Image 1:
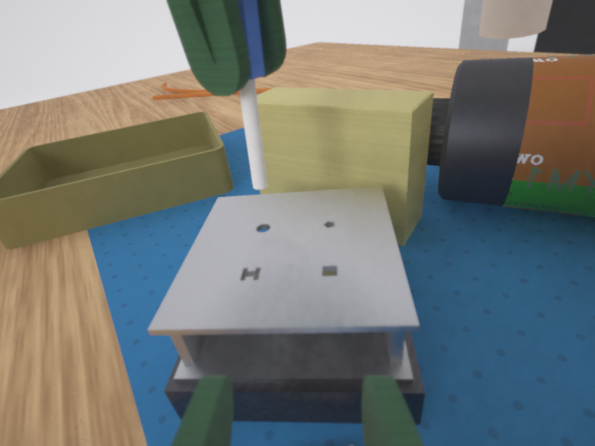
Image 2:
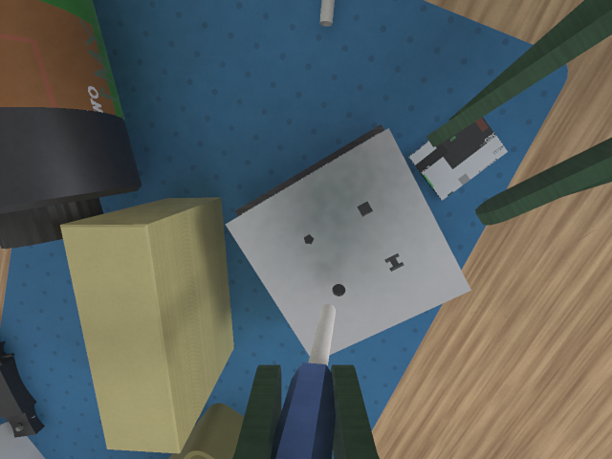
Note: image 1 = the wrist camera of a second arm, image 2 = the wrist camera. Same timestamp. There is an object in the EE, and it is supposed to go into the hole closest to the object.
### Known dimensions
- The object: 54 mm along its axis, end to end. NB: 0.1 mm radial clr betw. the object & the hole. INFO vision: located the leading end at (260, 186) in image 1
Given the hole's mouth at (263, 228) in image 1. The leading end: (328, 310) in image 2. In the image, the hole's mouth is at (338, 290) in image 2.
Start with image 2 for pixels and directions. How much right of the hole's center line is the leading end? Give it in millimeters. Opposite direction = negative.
-3.5
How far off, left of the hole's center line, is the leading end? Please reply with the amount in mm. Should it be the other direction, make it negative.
3.5
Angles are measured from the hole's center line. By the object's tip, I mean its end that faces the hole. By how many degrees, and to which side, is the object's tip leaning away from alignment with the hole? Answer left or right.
5.0 degrees, right
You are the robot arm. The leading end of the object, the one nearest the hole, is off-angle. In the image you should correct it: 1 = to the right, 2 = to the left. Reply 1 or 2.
2
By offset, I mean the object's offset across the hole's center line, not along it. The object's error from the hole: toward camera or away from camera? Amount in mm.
Away from camera, 0.9 mm.
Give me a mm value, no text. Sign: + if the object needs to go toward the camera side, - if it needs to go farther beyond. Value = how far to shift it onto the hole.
0.9
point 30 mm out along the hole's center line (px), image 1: (244, 139)
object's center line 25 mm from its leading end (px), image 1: (249, 103)
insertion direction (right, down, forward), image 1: [0.12, 0.83, 0.55]
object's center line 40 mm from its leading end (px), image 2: (308, 410)
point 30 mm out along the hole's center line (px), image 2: (341, 338)
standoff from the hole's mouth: 13.3 mm
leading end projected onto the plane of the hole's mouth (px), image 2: (328, 292)
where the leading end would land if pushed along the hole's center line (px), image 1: (267, 221)
